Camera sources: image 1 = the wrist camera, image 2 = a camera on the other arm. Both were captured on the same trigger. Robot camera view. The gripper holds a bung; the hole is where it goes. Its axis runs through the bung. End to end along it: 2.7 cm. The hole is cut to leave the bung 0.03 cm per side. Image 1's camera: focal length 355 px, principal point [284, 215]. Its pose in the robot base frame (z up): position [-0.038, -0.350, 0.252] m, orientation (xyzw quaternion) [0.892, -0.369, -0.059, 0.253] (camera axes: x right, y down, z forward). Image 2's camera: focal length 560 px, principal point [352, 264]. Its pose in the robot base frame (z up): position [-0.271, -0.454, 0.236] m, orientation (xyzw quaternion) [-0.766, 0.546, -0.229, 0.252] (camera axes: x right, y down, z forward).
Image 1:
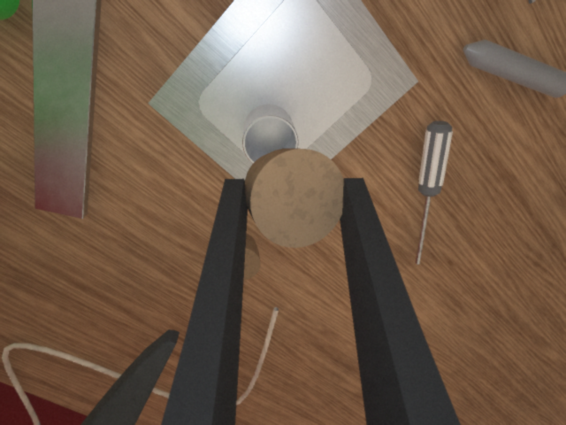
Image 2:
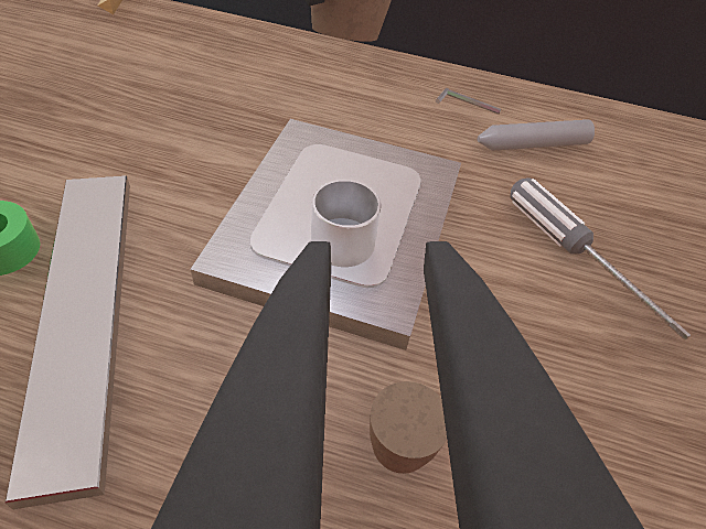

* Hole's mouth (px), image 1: [270, 143]
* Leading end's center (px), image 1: [276, 185]
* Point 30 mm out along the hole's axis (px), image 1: [273, 161]
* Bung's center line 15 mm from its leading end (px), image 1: [288, 192]
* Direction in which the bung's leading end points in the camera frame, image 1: [-0.30, -0.26, 0.92]
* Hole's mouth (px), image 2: [346, 202]
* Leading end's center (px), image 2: [345, 33]
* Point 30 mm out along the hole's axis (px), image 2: [351, 154]
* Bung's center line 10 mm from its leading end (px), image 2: [348, 5]
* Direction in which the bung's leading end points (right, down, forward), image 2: [-0.15, 0.84, 0.52]
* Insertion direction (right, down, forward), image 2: [-0.08, 0.64, 0.77]
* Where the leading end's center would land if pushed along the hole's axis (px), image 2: [334, 189]
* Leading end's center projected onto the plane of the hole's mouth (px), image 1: [268, 126]

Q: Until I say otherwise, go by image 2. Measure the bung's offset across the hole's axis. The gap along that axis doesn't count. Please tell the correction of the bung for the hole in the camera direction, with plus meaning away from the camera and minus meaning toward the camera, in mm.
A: -8.2 mm

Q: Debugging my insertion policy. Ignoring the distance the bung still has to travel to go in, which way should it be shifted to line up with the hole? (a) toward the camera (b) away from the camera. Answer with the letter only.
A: a

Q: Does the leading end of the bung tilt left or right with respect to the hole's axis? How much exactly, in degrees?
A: 4° left

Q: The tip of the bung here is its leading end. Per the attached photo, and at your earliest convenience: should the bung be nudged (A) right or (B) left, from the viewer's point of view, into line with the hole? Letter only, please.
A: A

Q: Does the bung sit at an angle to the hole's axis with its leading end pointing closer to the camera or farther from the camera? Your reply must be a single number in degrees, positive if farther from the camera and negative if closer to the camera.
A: -18

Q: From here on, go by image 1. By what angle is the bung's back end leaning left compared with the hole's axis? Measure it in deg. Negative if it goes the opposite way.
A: -14

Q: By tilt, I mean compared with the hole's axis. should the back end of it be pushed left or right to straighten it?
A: left
